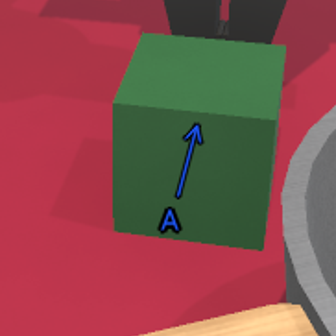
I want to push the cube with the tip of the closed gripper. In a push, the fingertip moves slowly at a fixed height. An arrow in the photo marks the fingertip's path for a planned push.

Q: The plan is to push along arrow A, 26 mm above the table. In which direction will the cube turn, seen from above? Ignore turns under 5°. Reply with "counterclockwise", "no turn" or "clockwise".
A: no turn
